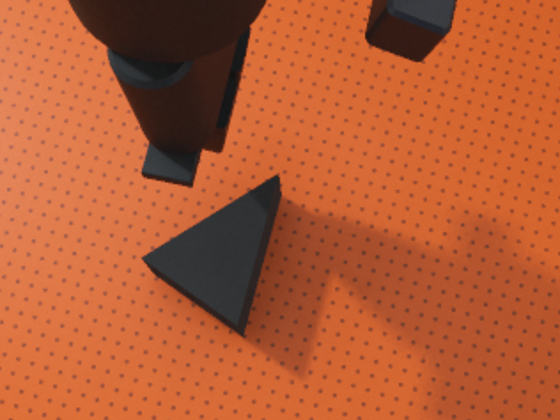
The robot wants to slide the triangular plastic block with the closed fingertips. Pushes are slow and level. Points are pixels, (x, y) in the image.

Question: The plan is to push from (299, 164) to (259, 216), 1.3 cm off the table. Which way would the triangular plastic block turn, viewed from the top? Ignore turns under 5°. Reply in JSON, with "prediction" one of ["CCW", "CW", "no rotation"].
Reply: {"prediction": "no rotation"}
